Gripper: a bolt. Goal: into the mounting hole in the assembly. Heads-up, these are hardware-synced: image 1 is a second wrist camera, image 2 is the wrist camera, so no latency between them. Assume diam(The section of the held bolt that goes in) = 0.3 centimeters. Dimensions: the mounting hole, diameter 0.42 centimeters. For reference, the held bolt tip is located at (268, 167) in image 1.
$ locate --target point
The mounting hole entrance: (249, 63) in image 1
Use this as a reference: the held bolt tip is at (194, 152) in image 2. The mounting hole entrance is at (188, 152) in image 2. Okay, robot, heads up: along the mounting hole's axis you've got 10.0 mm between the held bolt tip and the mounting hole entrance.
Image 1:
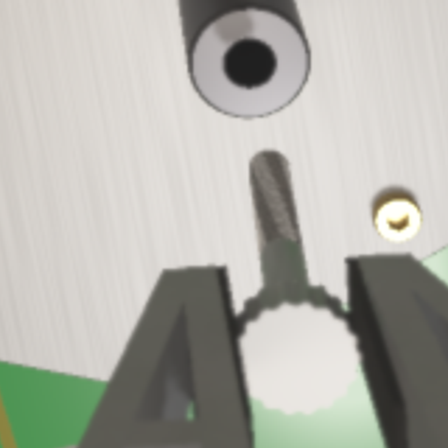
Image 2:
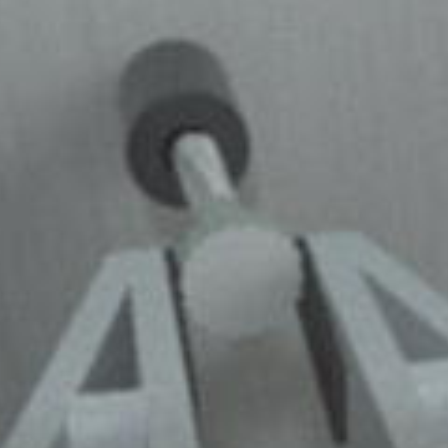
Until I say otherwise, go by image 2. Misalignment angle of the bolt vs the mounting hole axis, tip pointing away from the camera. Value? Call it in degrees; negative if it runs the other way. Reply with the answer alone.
-1
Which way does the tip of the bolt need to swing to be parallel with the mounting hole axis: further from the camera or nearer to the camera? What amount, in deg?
1 deg further
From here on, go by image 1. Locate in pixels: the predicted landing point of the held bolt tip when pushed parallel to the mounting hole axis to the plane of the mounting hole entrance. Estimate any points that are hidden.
(254, 104)
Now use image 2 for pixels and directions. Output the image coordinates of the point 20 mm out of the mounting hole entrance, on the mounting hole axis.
(212, 249)
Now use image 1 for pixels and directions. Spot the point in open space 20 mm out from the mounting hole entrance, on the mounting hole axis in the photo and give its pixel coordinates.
(279, 194)
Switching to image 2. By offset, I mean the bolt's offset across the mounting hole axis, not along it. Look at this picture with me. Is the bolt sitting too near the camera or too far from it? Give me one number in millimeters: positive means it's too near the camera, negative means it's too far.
+3 mm
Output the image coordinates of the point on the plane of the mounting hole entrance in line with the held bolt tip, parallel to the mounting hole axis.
(183, 110)
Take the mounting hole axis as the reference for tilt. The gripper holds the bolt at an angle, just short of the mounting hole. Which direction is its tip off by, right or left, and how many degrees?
Left, 2 degrees
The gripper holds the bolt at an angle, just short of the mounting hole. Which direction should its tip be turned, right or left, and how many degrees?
Right, 2 degrees
